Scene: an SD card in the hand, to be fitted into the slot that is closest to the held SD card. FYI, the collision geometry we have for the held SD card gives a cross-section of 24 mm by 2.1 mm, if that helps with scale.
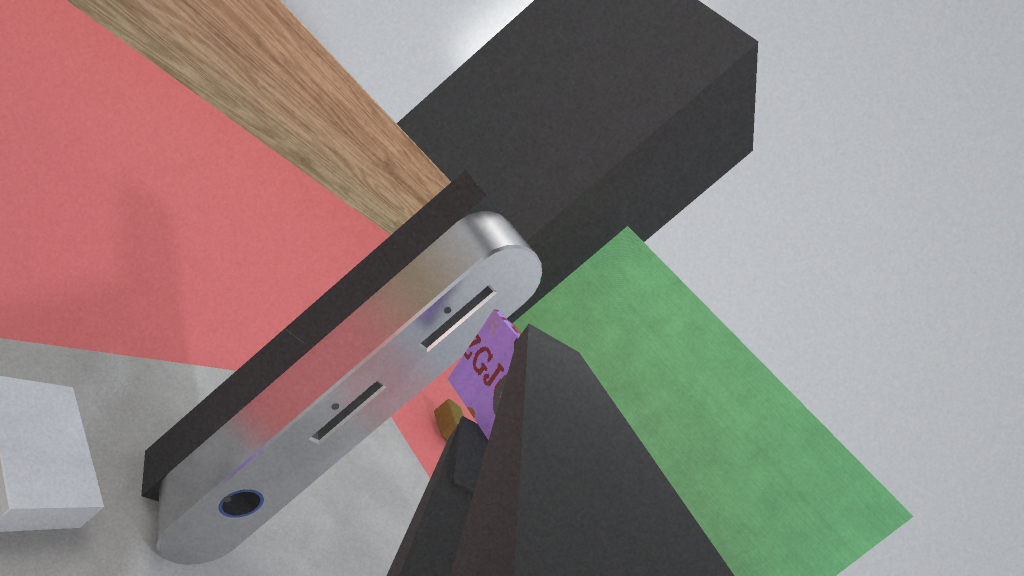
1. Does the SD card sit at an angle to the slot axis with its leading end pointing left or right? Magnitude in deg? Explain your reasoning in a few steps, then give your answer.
Leading end at (472, 344)
10 mm back along its center line: (491, 370)
If it were straight, that would be at (486, 369)
The difference has a component of 4.2 px right
At about 3.98 px/mm, that's 4.2 / 3.98 = 1.1 mm
Its rear end leans asin(1.1 / 10) = 6° that way, so its leading end points left
So: 6° left
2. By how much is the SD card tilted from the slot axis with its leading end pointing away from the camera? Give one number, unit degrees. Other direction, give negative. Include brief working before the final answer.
If it were straight, the SD card would be seen about 45° from end-on
It's seen about 54° from end-on
Its rear end leans 54 - 45 = 9° away from the camera, so its leading end points towards the camera
So: -9
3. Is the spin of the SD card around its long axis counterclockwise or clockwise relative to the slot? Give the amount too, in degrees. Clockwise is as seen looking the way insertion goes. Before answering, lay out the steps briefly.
Across its leading end, its midline runs from (450, 378) to (496, 309)
Matched to the slot, that would run from (439, 375) to (505, 313)
So it's rolled about 20° counterclockwise
So: 20° counterclockwise
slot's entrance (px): (457, 318)
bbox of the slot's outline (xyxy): [421, 287, 494, 349]
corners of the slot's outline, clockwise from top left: (421, 344), (488, 287), (494, 292), (427, 349)
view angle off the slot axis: 42°
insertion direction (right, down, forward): [-0.40, -0.55, 0.74]
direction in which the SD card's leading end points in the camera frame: [-0.52, -0.59, 0.62]
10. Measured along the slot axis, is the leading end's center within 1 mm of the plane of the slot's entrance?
no
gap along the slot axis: 11.3 mm
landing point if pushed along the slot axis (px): (458, 319)
